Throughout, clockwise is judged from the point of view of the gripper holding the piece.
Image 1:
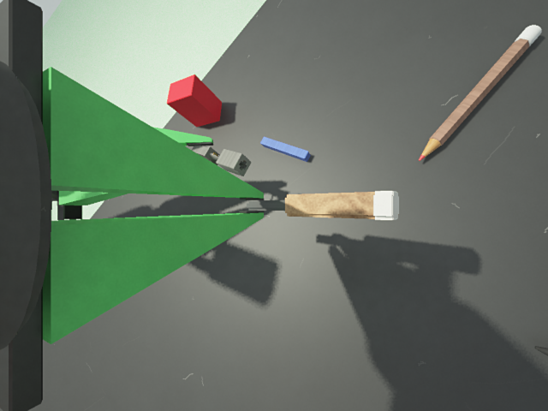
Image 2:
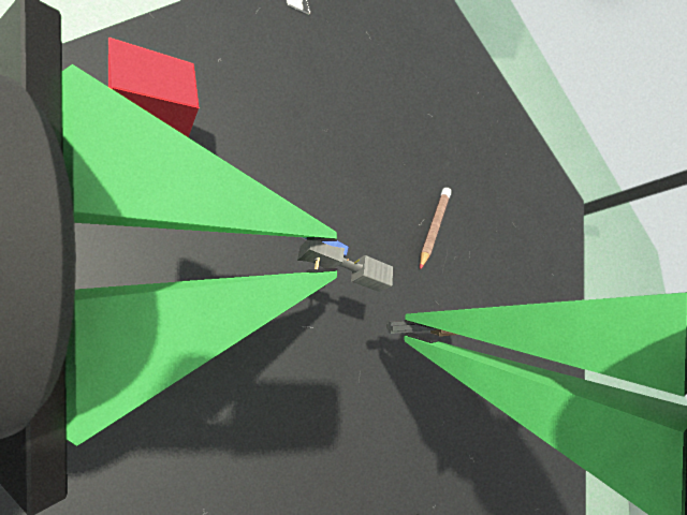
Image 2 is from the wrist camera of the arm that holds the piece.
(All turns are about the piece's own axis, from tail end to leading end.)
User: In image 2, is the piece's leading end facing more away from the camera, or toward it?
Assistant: Away
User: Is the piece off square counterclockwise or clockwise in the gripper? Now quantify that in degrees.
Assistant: 23.1 degrees counterclockwise
